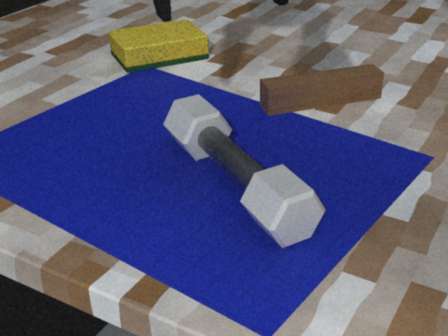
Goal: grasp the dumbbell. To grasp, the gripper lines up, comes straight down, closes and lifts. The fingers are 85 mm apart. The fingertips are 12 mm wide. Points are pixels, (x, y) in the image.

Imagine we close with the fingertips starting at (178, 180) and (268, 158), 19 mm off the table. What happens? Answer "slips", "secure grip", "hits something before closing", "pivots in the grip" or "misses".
secure grip
